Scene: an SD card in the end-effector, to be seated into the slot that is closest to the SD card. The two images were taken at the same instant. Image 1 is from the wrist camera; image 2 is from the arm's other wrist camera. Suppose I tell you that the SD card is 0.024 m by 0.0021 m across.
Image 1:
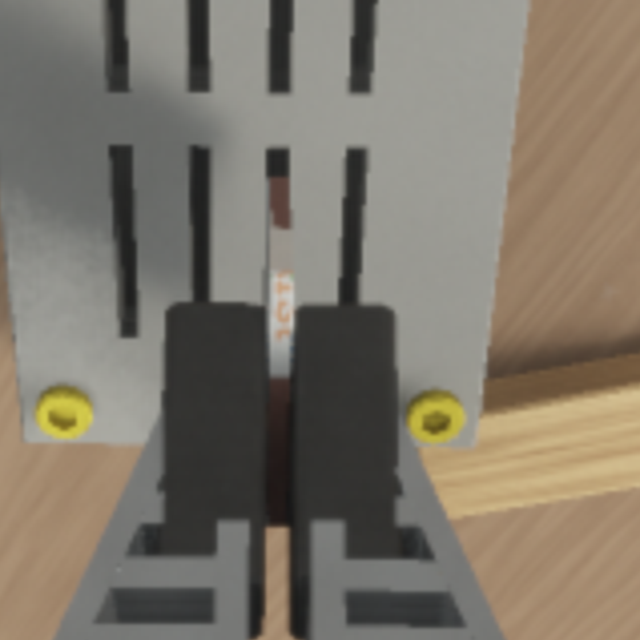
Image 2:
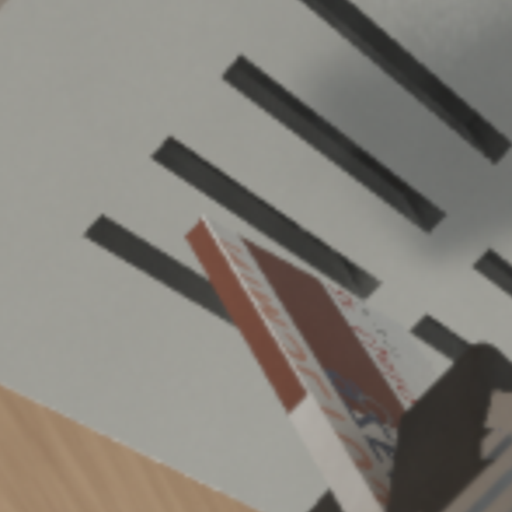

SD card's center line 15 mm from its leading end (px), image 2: (387, 414)
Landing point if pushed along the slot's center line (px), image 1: (276, 247)
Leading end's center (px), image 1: (276, 288)
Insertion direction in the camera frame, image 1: [0.01, -0.58, 0.81]
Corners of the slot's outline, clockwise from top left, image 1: (266, 146), (289, 146), (284, 340), (263, 340)
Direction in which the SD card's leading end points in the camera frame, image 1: [0.02, -0.40, 0.92]
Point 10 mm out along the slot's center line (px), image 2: (305, 290)
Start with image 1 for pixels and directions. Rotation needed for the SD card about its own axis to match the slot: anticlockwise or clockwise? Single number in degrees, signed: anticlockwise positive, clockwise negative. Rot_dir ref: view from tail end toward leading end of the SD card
0.0
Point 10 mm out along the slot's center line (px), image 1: (276, 293)
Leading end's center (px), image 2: (302, 283)
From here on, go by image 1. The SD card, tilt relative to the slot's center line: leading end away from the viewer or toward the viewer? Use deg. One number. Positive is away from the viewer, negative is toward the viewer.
12.0
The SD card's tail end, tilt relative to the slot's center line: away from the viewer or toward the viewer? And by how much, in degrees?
Toward, 12.0°
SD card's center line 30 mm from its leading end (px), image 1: (278, 396)
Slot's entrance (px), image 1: (276, 247)
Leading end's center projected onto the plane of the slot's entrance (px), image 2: (274, 225)
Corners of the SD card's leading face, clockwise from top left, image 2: (202, 213), (401, 323), (384, 340), (183, 235)
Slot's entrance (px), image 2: (274, 224)
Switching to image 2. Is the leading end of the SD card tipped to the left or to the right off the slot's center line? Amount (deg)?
Left, 5.5°
